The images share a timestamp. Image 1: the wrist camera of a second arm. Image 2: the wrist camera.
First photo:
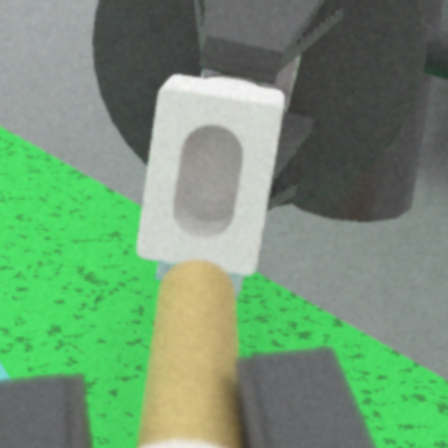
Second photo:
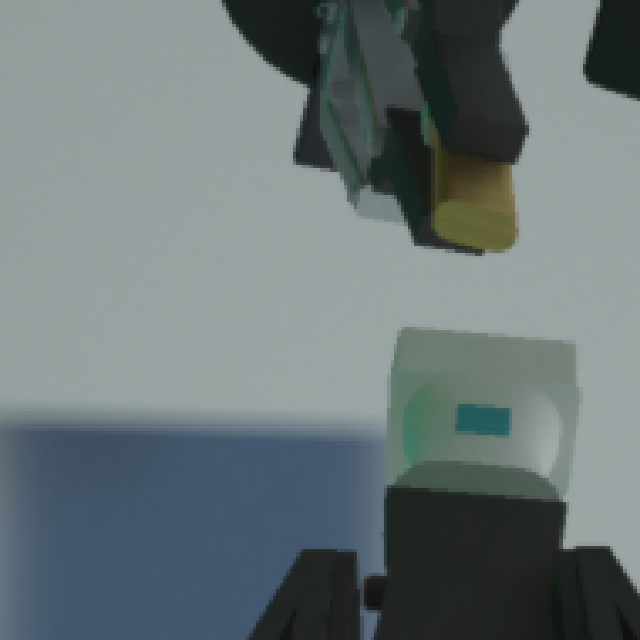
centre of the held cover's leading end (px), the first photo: [207, 182]
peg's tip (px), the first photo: [199, 331]
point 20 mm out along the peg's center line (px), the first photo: [203, 265]
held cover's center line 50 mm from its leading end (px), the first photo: [228, 127]
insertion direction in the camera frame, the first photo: [-0.09, 0.32, -0.94]
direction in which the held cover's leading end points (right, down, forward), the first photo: [-0.16, 0.25, -0.96]
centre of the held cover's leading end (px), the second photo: [484, 389]
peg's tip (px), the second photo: [475, 226]
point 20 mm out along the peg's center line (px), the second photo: [477, 279]
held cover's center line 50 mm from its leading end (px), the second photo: [468, 597]
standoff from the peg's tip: 54.0 mm
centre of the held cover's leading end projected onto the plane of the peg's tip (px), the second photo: [477, 227]
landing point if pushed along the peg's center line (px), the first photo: [200, 328]
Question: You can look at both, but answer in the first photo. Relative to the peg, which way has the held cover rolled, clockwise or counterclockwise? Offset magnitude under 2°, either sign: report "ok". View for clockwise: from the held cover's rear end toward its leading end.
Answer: counterclockwise
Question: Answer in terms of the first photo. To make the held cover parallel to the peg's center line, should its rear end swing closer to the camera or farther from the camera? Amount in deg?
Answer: closer, 4°
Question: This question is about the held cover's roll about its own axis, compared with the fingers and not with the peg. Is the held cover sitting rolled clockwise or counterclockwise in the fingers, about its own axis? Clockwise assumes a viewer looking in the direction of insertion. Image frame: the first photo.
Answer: clockwise
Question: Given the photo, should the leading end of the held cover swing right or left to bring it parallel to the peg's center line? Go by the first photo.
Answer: right
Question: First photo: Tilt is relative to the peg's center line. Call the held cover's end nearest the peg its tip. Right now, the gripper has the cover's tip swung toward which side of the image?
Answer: Left
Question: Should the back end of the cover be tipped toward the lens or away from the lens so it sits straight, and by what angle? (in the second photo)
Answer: Away from the lens, 4°
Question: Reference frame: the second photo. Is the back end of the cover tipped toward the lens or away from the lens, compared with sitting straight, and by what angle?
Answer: Toward the lens, 4°
